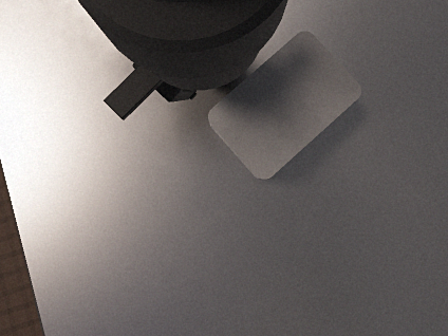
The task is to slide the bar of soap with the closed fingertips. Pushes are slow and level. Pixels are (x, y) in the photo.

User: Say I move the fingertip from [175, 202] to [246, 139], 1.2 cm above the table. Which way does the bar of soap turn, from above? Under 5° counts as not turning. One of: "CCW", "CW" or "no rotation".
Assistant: no rotation
